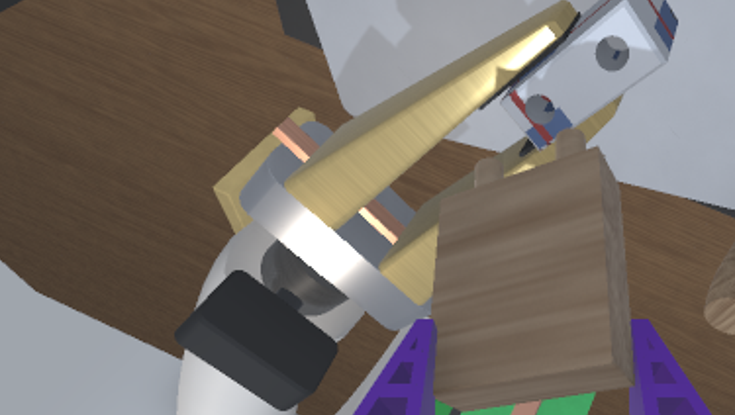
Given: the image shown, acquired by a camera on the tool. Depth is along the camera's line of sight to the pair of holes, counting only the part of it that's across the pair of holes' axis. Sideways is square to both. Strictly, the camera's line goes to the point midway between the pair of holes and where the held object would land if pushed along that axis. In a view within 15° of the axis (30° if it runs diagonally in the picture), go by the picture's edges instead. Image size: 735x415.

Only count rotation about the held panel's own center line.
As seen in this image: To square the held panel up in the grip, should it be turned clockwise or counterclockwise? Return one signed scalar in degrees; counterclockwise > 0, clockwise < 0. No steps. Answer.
-26
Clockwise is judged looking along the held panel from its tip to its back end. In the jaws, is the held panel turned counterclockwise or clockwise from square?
clockwise
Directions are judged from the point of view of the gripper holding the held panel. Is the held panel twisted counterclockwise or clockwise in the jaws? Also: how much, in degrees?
26° counterclockwise
